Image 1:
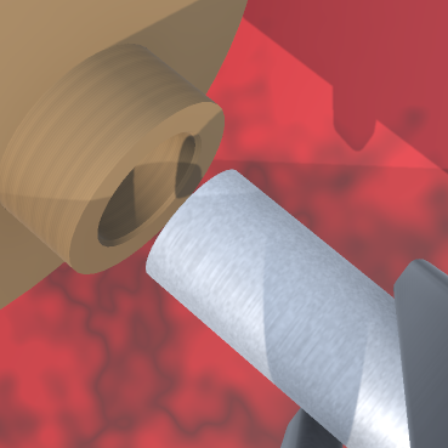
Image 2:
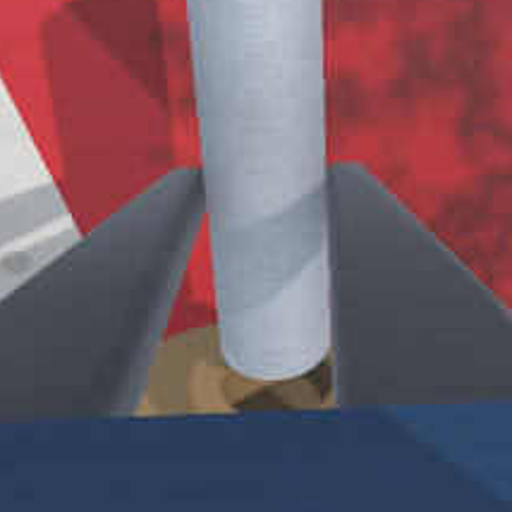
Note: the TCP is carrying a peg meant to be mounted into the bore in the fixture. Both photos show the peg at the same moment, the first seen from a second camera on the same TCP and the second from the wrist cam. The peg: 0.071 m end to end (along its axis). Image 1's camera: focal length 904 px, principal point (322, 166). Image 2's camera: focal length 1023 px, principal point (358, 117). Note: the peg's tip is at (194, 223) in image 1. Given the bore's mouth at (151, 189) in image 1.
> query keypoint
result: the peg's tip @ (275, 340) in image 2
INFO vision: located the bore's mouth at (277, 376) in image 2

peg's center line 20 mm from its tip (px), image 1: (304, 315)
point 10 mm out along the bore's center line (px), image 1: (204, 233)
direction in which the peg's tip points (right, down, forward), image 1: [-0.77, -0.60, 0.22]
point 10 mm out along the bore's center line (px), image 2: (274, 333)
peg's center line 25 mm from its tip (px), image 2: (268, 222)
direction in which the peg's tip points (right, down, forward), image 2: [0.01, 0.86, 0.51]
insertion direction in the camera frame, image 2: [0.01, 0.86, 0.51]
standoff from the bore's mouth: 7.6 mm
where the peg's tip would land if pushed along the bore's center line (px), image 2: (277, 372)
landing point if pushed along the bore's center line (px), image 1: (154, 189)
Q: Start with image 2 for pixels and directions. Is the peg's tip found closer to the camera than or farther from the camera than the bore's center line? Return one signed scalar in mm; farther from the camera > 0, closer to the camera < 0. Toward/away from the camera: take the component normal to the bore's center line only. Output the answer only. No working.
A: 1.0
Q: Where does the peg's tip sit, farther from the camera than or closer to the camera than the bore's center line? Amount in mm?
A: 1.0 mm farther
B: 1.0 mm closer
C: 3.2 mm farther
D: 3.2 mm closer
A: A
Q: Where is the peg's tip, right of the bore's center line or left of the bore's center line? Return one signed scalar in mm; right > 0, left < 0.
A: 0.2
